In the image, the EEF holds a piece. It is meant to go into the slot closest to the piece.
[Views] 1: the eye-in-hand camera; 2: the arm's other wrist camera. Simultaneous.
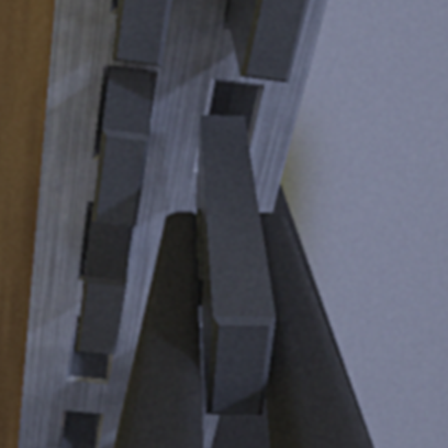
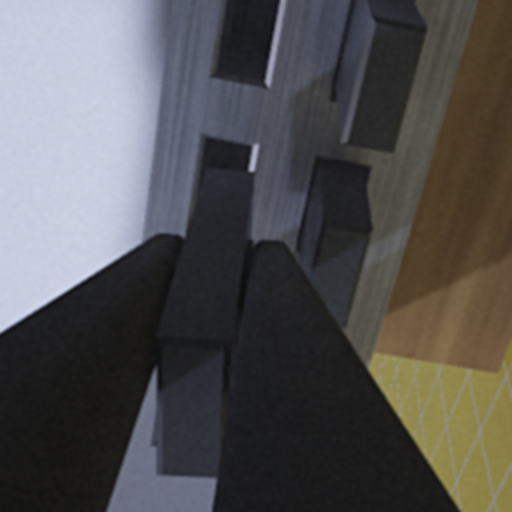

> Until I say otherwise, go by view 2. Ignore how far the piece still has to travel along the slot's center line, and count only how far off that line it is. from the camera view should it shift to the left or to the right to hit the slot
to the left
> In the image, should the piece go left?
Yes
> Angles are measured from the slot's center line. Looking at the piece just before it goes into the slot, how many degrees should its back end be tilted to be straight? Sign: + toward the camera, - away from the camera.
-3°
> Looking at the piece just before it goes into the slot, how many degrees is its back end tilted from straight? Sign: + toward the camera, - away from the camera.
+3°
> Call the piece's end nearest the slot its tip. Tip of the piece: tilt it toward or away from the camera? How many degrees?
Toward, 3°
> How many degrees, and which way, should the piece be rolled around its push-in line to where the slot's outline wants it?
7° clockwise.
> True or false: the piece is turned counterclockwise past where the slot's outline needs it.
True
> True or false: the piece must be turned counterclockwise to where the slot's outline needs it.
False
